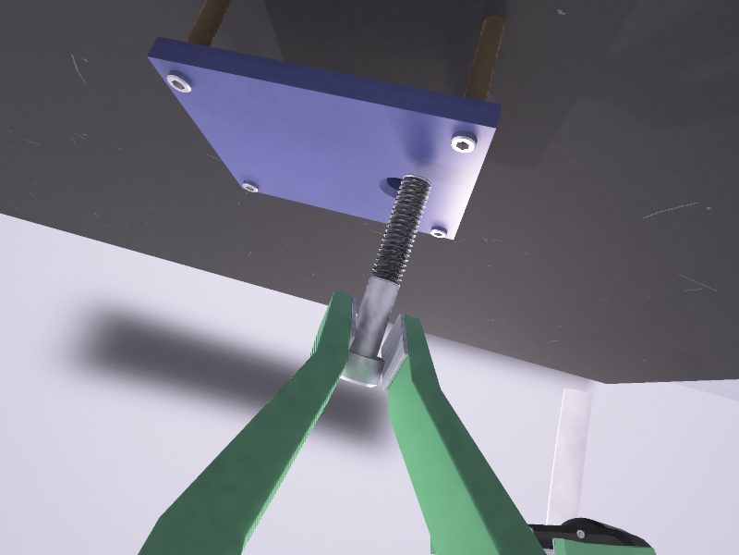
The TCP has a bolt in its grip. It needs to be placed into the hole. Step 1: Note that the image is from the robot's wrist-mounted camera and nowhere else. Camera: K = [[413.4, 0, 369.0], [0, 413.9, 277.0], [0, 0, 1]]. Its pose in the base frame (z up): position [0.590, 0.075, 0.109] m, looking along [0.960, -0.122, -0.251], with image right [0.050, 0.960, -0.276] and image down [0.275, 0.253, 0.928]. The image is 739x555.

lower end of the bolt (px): x=417, y=180
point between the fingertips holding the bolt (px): x=369, y=323
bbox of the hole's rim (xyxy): [385, 181, 414, 197]
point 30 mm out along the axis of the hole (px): x=371, y=287
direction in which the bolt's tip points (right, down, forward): [0.31, -0.95, 0.07]
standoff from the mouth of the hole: 3.3 mm
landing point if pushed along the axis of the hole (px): x=420, y=169
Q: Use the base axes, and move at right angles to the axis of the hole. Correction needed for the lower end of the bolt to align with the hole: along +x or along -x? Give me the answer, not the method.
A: +x
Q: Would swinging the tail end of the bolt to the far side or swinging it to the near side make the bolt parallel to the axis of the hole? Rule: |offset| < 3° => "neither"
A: near side
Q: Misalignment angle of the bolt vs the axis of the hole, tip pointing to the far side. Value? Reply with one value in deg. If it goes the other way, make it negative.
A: -10
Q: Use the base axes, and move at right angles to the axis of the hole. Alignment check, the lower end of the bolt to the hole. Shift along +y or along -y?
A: -y
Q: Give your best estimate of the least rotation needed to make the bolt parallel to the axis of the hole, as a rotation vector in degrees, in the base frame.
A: [-3, -10, 0]
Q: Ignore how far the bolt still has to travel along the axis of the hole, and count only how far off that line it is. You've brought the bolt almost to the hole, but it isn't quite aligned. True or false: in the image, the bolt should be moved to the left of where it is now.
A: True
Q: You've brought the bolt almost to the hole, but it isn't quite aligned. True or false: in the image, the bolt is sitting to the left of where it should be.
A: False
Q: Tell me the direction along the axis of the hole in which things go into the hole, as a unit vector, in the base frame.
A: [0.00, 0.00, -1.00]
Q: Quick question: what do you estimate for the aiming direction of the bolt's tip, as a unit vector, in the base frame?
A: [-0.17, 0.05, -0.98]
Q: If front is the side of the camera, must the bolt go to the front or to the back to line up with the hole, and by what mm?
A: To the back, 13.7 mm.
